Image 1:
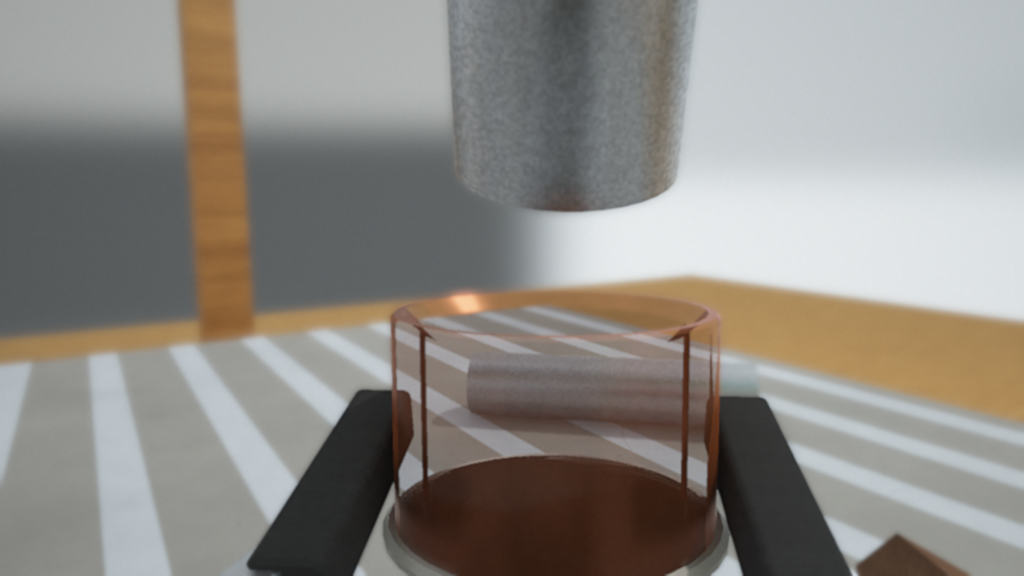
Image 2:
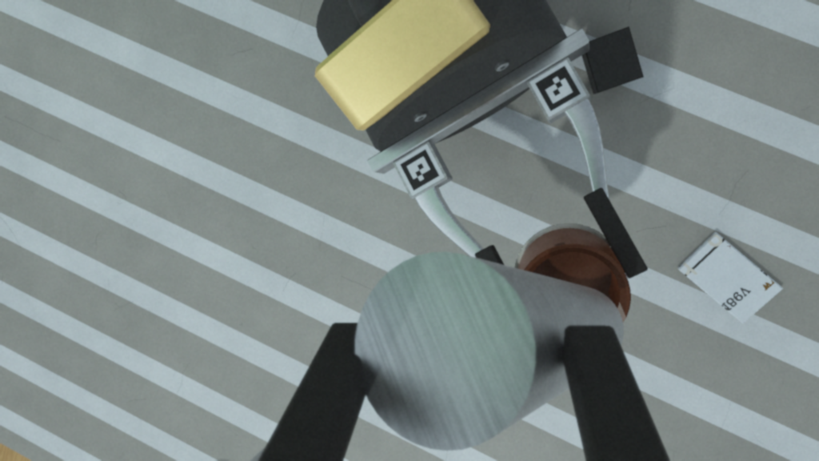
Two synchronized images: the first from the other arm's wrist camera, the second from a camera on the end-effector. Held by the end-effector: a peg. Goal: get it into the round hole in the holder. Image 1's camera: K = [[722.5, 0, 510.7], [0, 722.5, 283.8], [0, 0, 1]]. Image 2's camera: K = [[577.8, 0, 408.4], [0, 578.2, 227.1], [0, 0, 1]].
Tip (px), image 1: (565, 165)
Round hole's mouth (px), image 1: (553, 308)
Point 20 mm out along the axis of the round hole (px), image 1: (552, 137)
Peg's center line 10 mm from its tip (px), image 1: (568, 83)
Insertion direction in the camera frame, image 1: [0.01, 0.99, 0.11]
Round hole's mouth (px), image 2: (572, 297)
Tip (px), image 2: (578, 328)
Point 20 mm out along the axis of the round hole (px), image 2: (577, 319)
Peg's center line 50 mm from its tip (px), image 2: (544, 333)
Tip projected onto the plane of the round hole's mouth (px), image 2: (575, 309)
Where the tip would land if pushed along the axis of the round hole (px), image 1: (565, 304)
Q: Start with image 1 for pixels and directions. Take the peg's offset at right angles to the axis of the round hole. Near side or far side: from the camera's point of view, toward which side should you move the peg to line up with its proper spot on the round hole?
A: Near side
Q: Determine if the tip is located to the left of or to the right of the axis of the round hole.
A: Right
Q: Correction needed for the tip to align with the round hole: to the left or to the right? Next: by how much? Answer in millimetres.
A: Left, 1 mm
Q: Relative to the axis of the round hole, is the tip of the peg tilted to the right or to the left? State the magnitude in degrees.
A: Left, 1.6 degrees
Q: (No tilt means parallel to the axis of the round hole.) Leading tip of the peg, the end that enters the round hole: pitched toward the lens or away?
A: Away
